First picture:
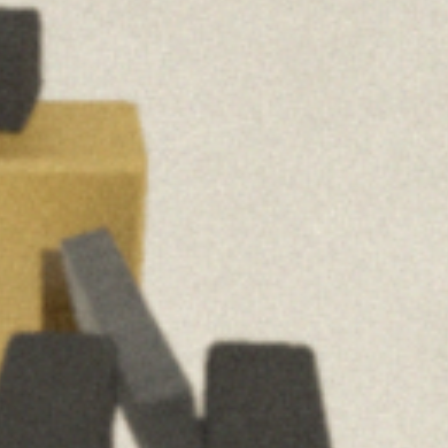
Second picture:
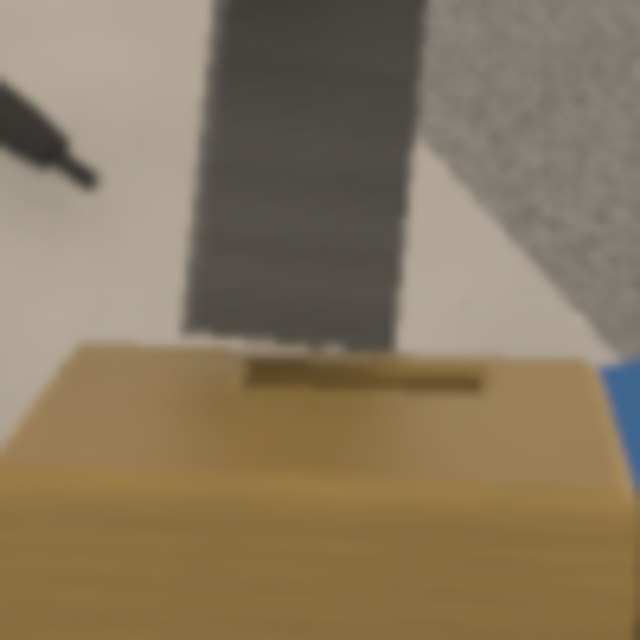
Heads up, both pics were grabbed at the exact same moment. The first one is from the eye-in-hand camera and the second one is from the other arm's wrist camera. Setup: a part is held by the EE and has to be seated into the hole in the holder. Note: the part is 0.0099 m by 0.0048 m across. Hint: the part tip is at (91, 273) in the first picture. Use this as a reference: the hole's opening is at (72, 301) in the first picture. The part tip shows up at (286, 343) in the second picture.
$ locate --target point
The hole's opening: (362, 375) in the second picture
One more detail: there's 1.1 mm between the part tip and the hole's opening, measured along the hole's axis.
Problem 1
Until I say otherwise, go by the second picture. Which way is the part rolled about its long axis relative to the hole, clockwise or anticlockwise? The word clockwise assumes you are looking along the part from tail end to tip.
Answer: anticlockwise
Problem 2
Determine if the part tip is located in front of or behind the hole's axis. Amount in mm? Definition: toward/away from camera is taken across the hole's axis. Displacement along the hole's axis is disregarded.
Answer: behind, 1.9 mm
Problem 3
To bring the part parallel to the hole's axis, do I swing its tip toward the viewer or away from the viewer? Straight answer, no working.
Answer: away
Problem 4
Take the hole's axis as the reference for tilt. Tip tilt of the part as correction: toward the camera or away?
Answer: As correction, the tip should be tilted 12° away from the camera.
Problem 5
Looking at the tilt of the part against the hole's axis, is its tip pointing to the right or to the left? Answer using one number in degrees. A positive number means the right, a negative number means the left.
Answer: -4
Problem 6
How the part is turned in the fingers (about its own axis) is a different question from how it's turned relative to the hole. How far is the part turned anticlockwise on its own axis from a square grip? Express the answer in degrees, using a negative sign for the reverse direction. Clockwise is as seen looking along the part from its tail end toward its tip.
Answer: 11
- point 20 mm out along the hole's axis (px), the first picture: (82, 415)
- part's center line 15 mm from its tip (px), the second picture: (315, 40)
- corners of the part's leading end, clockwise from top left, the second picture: (179, 334), (193, 333), (395, 353), (375, 353)
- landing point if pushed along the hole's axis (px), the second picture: (285, 366)
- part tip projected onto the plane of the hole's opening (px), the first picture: (90, 267)
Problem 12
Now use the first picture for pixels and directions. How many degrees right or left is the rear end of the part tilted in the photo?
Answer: 12° right.
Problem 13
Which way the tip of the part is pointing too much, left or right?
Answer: It points too much to the left.
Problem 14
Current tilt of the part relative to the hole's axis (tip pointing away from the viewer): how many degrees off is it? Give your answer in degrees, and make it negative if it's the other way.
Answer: -5
